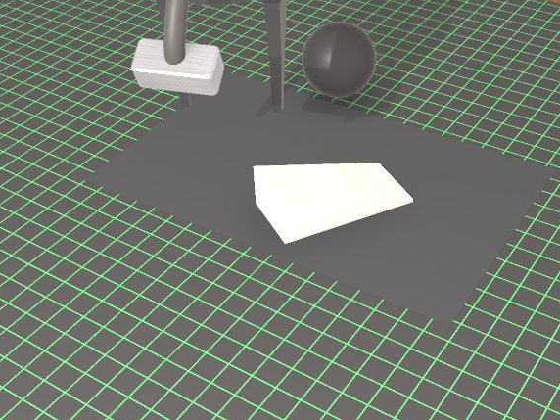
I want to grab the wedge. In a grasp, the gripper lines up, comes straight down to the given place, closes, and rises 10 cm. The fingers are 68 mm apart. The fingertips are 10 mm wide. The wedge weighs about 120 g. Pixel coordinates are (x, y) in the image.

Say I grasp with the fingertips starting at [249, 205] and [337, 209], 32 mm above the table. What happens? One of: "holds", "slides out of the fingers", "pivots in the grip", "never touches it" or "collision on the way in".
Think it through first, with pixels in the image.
Way in: clear.
The fingers overlap it by 5 mm from their tips.
They meet a corner or a slope.
That's too steep for friction to hold.
Answer: slides out of the fingers
